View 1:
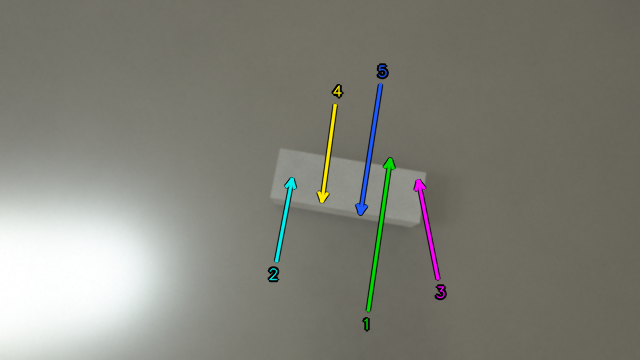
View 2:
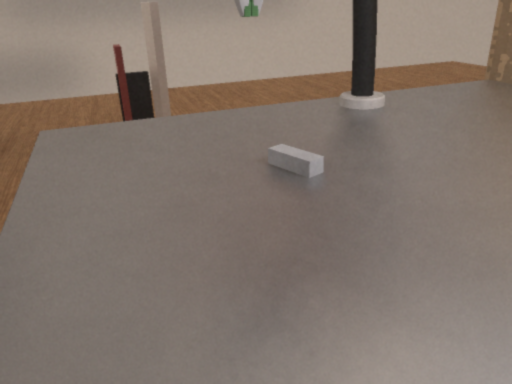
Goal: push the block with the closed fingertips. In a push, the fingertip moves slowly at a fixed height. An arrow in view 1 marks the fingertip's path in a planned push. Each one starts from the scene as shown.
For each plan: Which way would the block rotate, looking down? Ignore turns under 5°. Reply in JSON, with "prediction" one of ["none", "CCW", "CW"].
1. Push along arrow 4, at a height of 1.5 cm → {"prediction": "CCW"}
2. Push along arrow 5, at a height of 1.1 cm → {"prediction": "CW"}
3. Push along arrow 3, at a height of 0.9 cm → {"prediction": "CCW"}
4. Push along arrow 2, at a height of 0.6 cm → {"prediction": "CW"}
